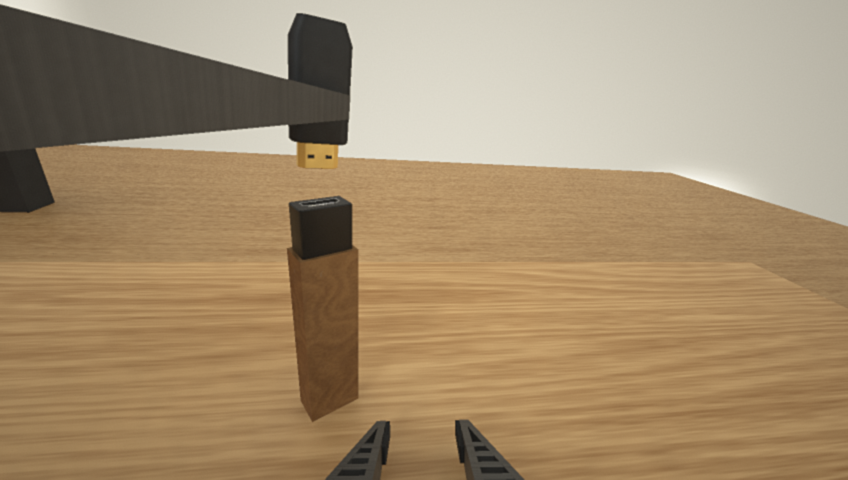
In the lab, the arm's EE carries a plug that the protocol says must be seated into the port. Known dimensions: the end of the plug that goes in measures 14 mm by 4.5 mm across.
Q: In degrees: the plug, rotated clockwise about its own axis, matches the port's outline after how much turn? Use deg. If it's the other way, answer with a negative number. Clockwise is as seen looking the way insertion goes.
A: -9

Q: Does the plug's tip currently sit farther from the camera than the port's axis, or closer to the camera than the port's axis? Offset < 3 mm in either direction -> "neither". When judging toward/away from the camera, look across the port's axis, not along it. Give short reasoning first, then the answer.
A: Tip at (318,167), port at (320,202)
Gap along the axis ≈ 14.9 mm
Pushed straight in, it lands at (319,206)
Its miss has a component of 4.0 px closer to the camera
Scale that way ≈ 0.83 px/mm
Offset = 4.0 / 0.83 = 4.8 mm
=> closer
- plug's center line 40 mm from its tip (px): (321,42)
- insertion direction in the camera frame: [-0.07, 0.91, 0.40]
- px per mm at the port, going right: 2.7
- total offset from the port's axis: 4.8 mm
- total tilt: 4 deg
